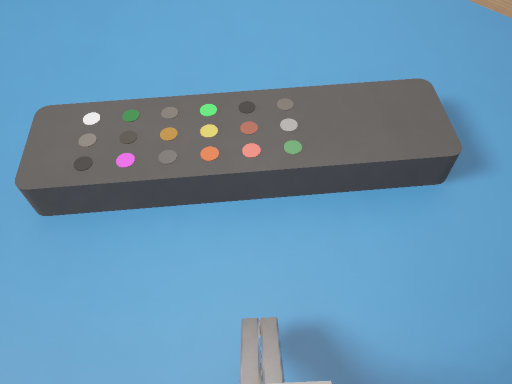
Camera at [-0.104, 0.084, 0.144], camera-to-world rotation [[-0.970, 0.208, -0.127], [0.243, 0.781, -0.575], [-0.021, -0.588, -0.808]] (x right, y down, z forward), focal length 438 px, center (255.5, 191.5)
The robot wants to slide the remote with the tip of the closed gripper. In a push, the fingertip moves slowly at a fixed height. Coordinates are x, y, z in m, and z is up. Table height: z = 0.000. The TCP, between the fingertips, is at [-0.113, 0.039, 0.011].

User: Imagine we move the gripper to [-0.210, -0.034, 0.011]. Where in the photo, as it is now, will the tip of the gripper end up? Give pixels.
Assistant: [434, 110]

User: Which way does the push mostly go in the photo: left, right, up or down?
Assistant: up

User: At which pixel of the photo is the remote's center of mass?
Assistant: [240, 144]

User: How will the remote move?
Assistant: It slides, and turns counterclockwise by about 15° (seen from above).
